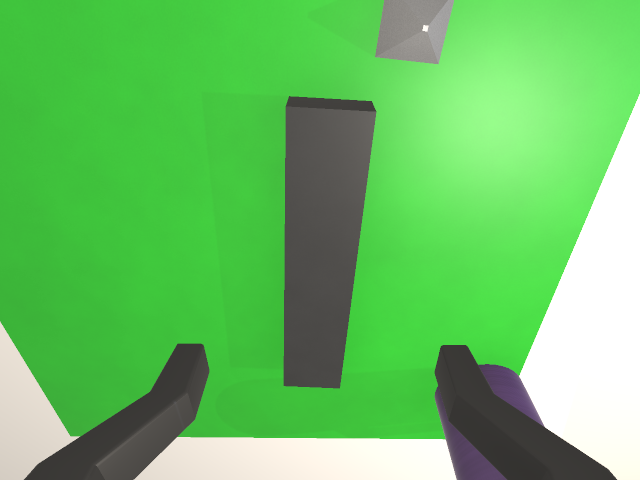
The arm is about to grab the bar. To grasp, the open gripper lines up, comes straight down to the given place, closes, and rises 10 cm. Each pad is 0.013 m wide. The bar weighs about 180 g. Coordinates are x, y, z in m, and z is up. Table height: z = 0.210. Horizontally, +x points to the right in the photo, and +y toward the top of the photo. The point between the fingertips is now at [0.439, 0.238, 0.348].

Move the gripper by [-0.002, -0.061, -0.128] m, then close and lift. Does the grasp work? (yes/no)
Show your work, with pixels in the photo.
Open fingertips: [268, 265] and [371, 265]
Their height above the table: 0.009 m
Way in: clear.
The fingers overlap it by 0.012 m from their tips.
Width at the pads: 0.044 m
Once gripped, the pads press on it head-on.
Weight: about 180 g
Center of mass: [319, 270], 0.003 m horizontally from the middle of where it's gripped
The pads can hold that.
Answer: yes
